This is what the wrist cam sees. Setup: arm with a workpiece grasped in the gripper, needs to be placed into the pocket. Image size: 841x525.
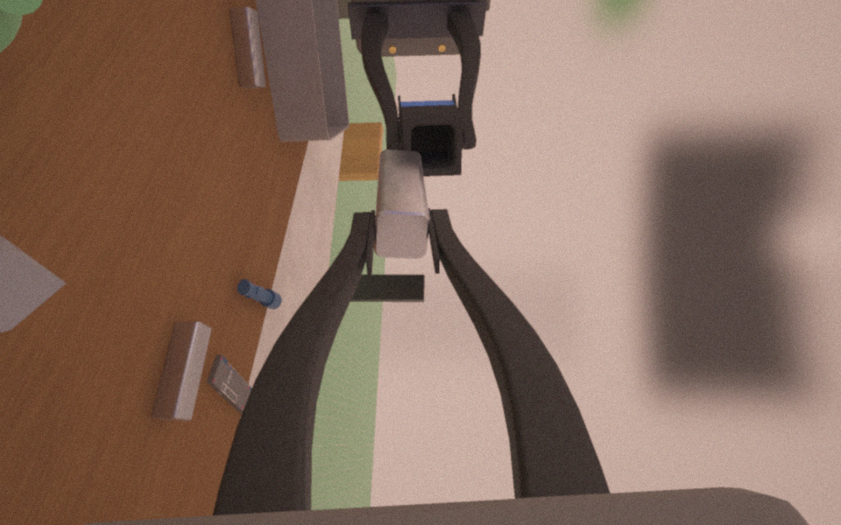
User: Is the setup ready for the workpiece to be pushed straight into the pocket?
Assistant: No. Swing the workpiece's rear end 4° to the near side, pivoting on its tip. Roll it 6° counterclockwise, as seen from its rear end. Shift the workpiece 17.0 mm right and 7.0 mm to the near side. Then push it straight in.
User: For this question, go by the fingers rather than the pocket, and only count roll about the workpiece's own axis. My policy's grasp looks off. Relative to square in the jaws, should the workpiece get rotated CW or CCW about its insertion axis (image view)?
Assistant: CCW
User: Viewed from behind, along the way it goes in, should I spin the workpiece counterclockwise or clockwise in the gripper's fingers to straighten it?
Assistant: counterclockwise
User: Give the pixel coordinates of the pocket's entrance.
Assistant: (432, 148)
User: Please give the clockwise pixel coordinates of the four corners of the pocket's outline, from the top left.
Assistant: (410, 126), (455, 125), (454, 168), (411, 169)
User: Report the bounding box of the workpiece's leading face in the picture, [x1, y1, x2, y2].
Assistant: [380, 150, 419, 187]
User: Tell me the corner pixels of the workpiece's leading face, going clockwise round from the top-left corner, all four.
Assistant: (381, 150), (419, 152), (416, 187), (380, 185)
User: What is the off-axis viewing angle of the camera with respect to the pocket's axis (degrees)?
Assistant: 16
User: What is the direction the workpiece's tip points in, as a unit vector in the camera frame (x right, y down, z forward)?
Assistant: [-0.04, -0.55, 0.83]
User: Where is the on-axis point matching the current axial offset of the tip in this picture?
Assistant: (433, 148)
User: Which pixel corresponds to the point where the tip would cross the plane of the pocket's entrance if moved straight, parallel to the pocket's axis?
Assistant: (399, 168)
